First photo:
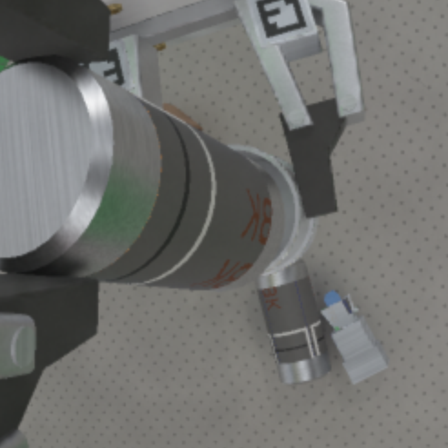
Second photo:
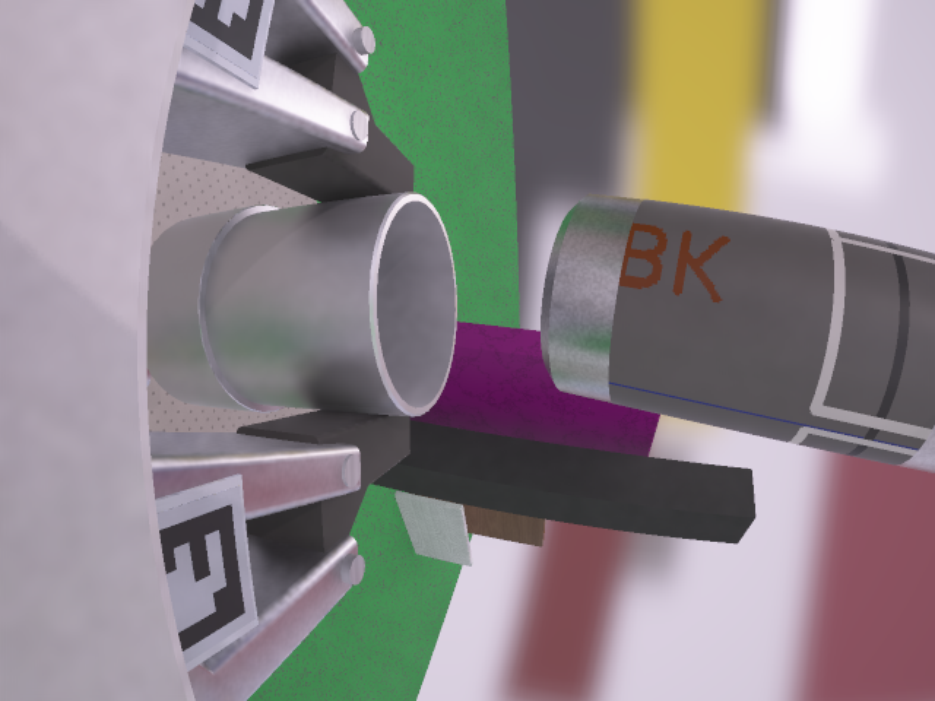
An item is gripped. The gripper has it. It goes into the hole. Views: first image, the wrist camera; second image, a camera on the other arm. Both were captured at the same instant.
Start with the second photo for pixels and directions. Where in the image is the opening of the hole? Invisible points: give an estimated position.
(423, 304)

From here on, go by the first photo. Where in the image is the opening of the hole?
(232, 212)

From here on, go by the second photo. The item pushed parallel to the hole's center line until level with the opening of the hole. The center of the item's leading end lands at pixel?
(430, 293)

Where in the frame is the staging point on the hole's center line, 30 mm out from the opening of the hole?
(602, 302)

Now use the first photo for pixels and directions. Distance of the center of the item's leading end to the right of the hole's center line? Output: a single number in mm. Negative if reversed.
3

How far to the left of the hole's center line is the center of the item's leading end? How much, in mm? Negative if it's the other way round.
-3

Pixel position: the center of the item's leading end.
(222, 223)

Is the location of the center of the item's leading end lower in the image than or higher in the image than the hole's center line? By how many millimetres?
lower, 3 mm

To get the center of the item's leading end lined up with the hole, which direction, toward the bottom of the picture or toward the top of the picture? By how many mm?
up, 3 mm

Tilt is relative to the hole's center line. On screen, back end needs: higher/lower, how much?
Lower, 7.5°

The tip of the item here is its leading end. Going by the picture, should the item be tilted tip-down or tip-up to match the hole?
tip-up

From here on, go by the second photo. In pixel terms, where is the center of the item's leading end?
(572, 291)

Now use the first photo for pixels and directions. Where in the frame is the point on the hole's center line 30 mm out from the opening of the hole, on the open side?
(205, 210)

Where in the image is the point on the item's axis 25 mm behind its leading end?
(171, 207)

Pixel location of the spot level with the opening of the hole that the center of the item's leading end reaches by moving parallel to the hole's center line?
(242, 223)

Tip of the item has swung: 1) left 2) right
2

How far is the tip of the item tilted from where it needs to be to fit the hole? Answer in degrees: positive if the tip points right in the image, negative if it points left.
+12.2°

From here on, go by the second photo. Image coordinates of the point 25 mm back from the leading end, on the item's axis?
(722, 318)
